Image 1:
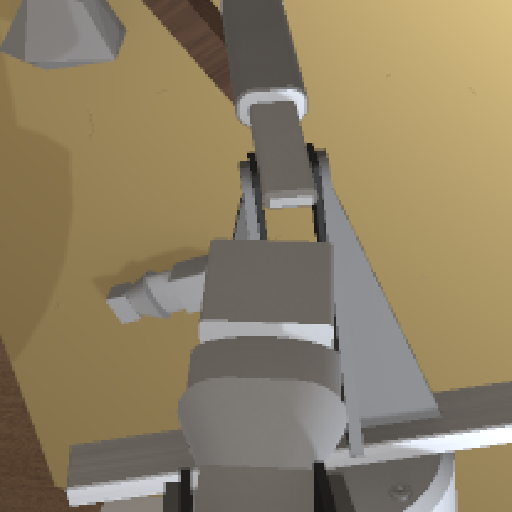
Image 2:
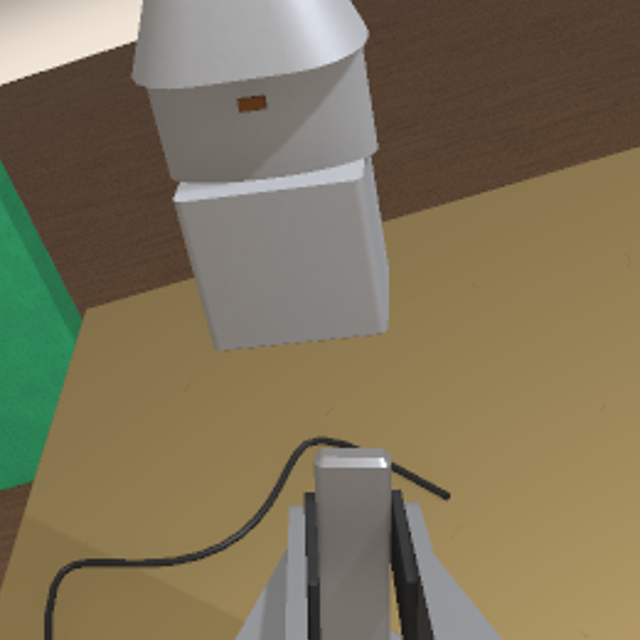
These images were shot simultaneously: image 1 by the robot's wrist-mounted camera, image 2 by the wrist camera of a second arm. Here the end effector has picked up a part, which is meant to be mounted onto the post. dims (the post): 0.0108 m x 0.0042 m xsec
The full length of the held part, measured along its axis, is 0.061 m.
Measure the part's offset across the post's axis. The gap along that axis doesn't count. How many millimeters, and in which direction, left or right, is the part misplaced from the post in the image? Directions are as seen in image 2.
6 mm, left
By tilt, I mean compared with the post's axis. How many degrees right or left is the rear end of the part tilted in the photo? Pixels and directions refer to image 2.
8.4° left.
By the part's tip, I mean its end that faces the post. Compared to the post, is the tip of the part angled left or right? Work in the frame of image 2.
Right.
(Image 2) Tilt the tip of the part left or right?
Left
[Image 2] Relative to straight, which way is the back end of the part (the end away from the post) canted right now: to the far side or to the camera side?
Camera side
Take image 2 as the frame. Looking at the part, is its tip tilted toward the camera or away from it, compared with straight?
away
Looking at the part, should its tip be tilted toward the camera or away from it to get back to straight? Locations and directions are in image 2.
toward
